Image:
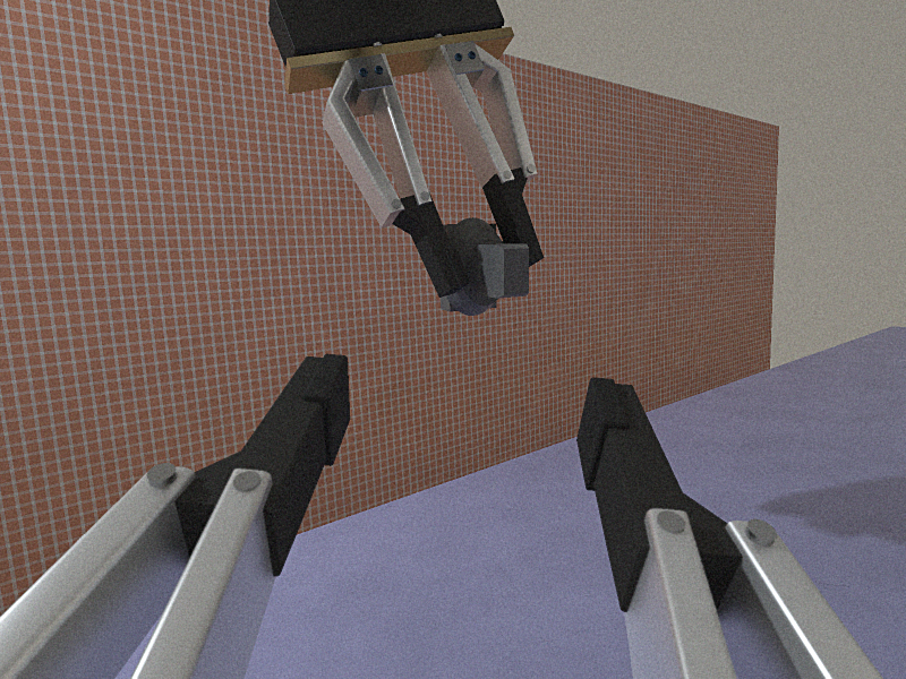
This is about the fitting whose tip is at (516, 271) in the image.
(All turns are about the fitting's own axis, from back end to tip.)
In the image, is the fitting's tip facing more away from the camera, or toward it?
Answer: Toward
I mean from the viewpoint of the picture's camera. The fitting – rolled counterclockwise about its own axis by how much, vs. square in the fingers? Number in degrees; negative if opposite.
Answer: -14
